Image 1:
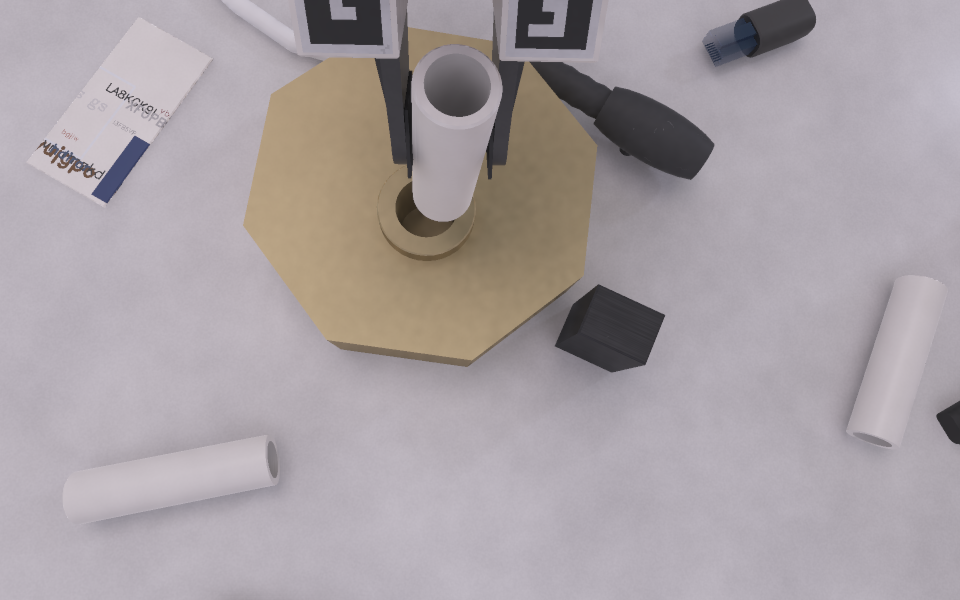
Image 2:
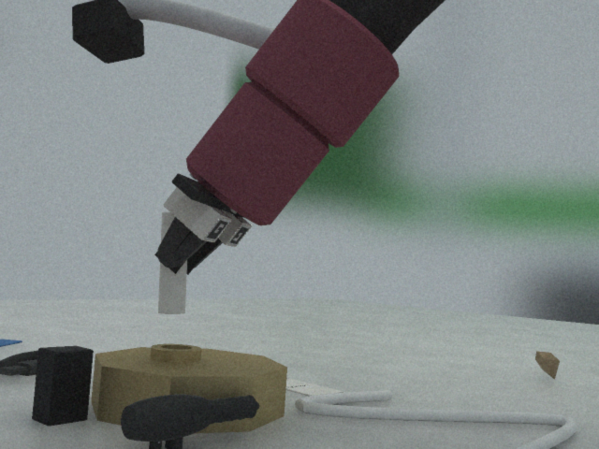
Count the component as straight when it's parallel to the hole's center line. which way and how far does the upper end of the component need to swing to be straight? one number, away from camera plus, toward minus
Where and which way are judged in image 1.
+2°
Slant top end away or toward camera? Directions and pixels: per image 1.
away
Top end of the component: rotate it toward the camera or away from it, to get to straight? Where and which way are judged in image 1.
Away
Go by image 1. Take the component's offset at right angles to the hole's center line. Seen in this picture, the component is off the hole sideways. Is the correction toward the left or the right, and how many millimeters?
Toward the left, 4.5 mm
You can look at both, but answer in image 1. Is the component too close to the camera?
Yes.
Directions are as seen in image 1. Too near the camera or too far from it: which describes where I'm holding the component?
Too near the camera.
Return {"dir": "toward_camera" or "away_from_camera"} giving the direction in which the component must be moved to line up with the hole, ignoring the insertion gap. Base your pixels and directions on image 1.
{"dir": "away_from_camera"}
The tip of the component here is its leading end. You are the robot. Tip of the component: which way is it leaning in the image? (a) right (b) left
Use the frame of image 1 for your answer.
b
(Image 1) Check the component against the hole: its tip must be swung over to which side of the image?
Right
